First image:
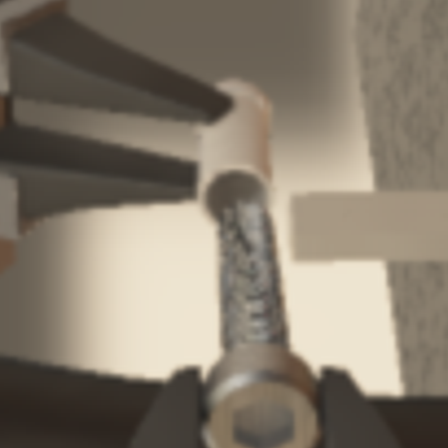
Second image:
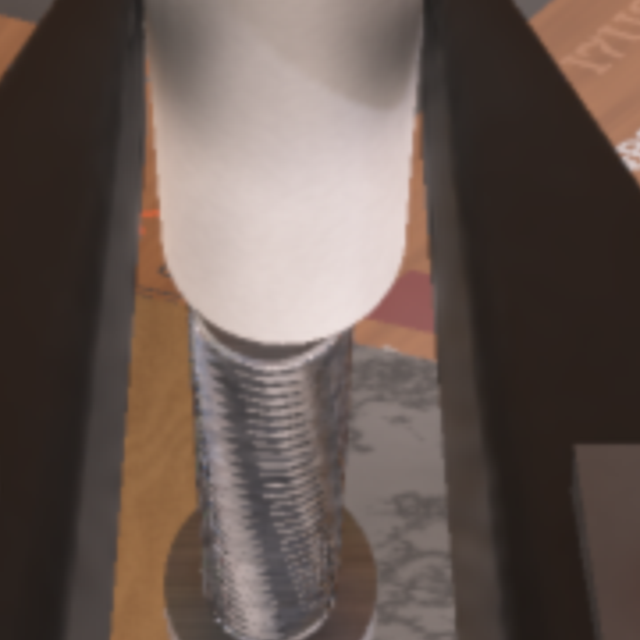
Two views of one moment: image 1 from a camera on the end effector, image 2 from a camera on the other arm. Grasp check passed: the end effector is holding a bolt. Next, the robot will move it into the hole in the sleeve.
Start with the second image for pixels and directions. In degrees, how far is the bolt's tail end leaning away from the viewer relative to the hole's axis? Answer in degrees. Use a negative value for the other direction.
+1
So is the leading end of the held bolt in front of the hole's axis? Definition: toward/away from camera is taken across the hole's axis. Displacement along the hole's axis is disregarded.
No
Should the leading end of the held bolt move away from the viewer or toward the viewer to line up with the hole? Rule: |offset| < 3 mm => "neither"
neither
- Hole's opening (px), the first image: (236, 198)
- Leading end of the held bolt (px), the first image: (245, 226)
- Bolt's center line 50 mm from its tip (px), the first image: (257, 364)
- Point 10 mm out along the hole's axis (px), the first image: (236, 219)
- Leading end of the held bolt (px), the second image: (270, 286)
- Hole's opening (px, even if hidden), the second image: (283, 230)
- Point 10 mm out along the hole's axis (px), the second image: (283, 299)
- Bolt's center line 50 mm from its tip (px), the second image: (270, 547)
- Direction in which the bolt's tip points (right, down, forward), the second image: [0.00, -0.62, -0.78]
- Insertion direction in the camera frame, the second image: [0.00, -0.64, -0.77]
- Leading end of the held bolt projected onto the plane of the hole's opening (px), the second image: (270, 207)
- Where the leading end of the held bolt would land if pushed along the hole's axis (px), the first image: (244, 202)
